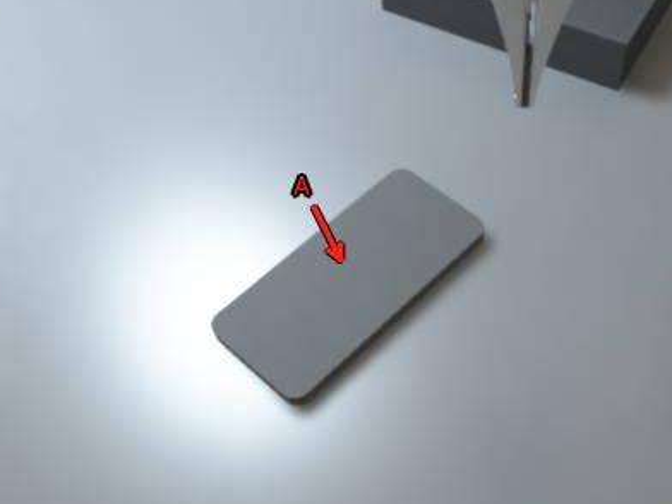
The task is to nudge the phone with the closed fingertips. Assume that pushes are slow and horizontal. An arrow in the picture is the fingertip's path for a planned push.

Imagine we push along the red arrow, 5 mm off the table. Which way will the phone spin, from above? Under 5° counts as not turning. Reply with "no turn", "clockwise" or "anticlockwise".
no turn

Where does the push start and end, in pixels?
From [314, 207] to [340, 259]
